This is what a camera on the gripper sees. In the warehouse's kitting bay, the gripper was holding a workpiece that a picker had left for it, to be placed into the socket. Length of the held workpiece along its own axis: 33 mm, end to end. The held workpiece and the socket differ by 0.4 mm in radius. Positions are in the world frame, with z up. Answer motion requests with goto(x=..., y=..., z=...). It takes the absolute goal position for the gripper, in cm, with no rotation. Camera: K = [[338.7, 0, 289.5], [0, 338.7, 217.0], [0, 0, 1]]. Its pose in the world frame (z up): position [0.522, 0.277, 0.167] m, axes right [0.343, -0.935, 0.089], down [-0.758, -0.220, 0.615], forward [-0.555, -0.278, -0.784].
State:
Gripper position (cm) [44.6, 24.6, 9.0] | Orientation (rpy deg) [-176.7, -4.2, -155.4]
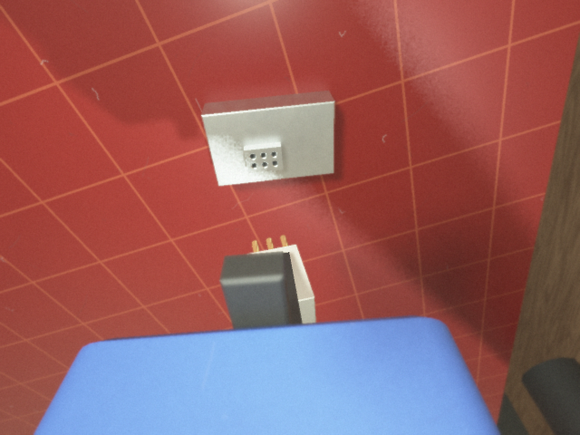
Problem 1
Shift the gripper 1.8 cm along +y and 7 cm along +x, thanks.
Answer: goto(x=51.6, y=26.4, z=9.0)

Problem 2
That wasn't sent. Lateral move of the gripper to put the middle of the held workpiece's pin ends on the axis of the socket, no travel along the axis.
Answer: goto(x=45.0, y=24.8, z=9.0)
